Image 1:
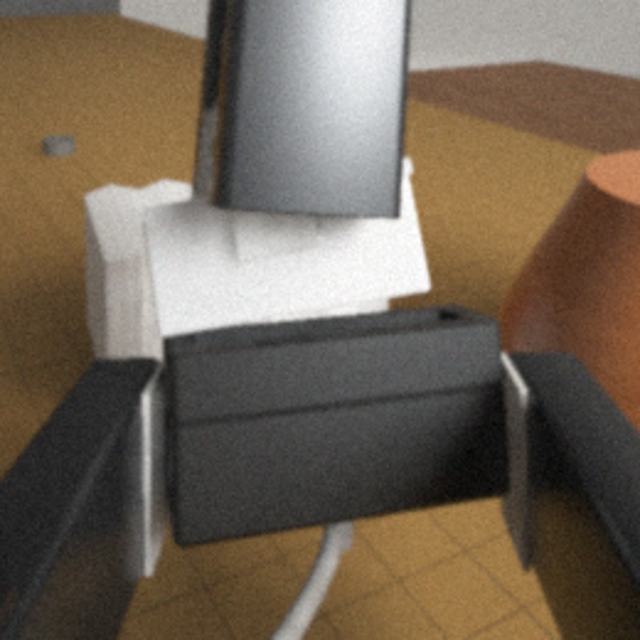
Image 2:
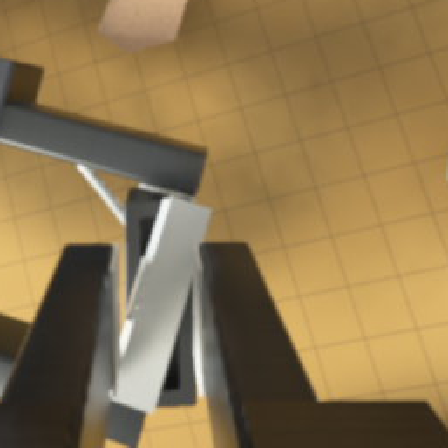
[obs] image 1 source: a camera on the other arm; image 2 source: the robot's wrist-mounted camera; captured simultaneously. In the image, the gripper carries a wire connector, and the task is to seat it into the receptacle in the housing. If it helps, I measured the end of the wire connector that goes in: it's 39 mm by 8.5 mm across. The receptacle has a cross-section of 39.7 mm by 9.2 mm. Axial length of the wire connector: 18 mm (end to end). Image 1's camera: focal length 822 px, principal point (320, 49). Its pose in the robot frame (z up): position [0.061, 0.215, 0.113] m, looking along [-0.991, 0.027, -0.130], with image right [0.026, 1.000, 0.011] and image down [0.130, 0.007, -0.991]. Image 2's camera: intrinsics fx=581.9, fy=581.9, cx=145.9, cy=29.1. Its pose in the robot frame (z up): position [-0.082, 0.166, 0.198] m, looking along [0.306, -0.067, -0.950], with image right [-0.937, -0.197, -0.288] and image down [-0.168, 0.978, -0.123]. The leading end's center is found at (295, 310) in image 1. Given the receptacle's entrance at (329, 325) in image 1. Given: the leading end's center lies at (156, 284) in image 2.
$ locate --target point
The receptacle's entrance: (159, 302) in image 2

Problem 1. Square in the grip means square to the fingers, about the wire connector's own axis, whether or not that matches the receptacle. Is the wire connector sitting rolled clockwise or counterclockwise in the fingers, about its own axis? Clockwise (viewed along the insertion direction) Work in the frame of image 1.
clockwise

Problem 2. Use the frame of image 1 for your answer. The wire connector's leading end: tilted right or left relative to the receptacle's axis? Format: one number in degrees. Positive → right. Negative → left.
7.4

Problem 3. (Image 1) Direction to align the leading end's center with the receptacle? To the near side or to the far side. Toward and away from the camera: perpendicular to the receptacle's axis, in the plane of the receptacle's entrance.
far side

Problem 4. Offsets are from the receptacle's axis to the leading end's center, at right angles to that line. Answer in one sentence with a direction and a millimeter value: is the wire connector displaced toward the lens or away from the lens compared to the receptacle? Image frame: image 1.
It is displaced 2 mm toward the lens.

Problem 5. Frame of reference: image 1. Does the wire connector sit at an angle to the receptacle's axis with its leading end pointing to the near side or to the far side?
near side

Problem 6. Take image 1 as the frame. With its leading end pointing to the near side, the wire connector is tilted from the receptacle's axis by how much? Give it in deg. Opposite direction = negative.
2.4

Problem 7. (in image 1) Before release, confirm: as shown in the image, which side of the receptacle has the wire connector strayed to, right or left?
Left

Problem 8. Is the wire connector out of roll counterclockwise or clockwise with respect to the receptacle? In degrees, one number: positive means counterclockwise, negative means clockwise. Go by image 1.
-19.1

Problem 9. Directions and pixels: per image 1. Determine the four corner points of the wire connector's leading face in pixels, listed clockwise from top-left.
(157, 338), (173, 328), (428, 283), (430, 290)

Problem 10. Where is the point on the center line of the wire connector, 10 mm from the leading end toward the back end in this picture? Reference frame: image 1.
(284, 240)

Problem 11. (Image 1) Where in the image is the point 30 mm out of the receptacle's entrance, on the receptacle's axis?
(318, 121)

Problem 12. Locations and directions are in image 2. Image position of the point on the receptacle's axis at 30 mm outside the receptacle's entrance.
(161, 356)

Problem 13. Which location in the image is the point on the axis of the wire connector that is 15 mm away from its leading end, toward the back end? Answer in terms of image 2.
(161, 297)

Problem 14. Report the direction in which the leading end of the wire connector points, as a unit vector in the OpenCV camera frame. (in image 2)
[-0.05, 0.24, 0.97]

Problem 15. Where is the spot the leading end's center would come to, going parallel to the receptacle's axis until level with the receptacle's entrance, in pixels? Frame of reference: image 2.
(156, 280)

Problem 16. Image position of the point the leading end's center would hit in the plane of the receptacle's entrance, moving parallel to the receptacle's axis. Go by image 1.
(296, 330)

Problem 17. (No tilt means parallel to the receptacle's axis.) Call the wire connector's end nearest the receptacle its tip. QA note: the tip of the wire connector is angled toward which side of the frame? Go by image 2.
Left

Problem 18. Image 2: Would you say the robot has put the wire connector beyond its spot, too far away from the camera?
No

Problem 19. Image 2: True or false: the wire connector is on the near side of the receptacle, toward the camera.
True
